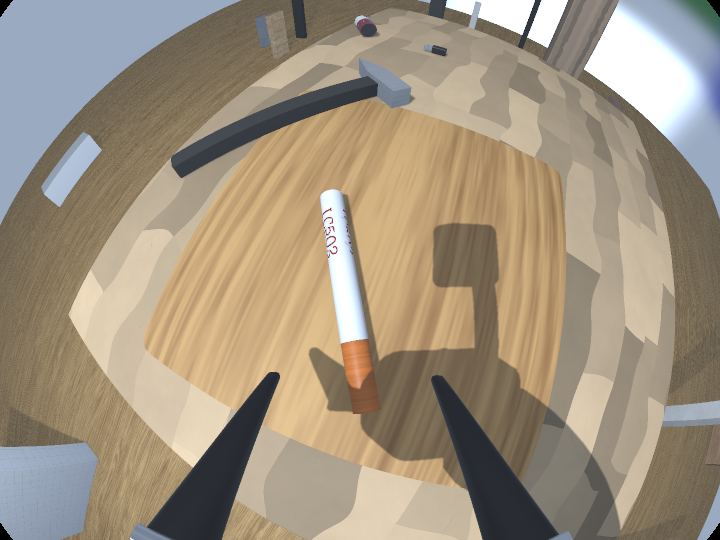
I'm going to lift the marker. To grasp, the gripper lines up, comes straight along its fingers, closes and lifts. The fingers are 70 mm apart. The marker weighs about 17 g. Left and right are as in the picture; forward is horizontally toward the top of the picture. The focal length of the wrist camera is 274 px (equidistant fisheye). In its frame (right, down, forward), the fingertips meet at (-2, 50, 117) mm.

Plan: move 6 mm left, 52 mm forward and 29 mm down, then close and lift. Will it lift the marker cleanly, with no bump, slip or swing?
Yes

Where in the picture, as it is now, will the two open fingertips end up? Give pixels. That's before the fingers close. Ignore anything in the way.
(288, 287) and (403, 290)

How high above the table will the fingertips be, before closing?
8 mm
